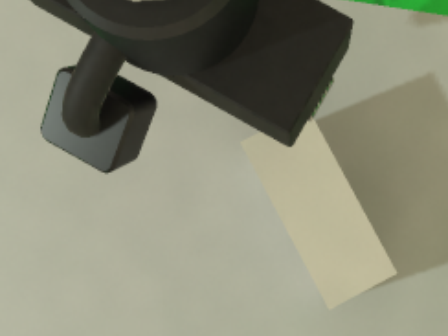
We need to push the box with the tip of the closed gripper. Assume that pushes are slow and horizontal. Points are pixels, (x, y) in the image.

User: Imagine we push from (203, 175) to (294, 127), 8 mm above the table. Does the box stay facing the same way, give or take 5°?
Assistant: No
